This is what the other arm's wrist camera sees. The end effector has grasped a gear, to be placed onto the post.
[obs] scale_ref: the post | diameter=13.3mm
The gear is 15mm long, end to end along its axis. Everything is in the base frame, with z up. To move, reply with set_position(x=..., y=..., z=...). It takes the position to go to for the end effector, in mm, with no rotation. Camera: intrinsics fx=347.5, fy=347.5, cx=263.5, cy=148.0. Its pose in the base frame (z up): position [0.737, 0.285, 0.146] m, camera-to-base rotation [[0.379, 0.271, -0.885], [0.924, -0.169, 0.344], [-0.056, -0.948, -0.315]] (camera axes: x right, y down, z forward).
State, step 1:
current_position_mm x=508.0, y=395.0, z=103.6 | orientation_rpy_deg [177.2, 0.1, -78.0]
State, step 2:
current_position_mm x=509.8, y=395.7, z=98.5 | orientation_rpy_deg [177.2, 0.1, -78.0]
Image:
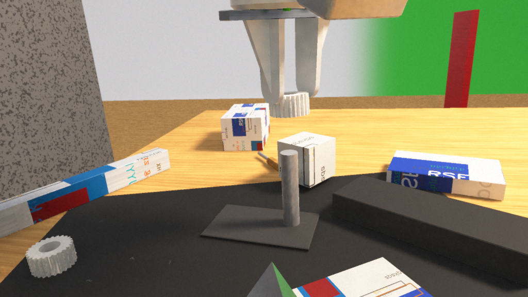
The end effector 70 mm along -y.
set_position(x=509.8, y=325.7, z=98.5)
